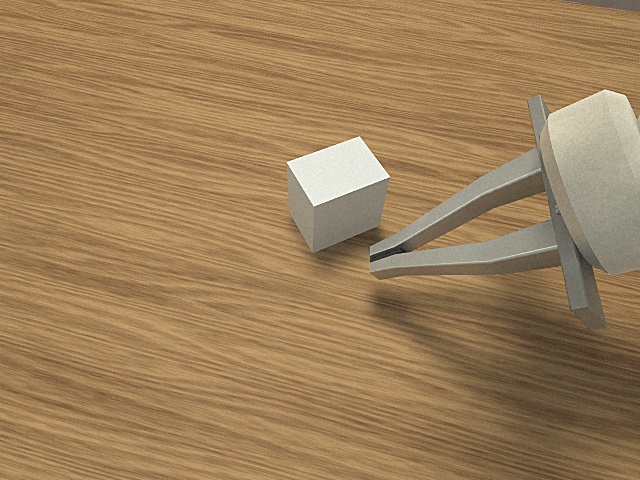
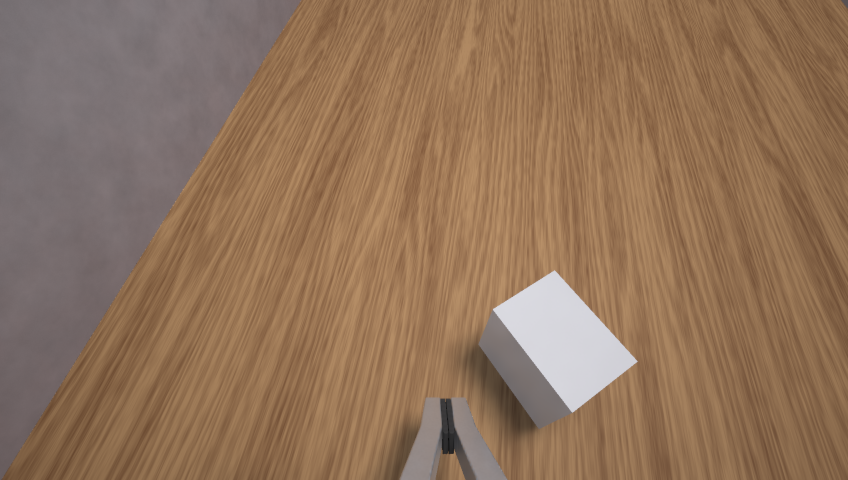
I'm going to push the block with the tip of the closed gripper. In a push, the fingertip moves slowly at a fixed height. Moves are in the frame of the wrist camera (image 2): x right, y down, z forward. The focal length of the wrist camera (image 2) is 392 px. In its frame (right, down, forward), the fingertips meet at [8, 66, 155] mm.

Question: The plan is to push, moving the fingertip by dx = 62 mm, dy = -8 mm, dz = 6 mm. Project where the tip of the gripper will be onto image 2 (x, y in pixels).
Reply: [594, 382]

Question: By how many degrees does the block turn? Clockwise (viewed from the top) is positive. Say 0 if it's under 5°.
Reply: -48
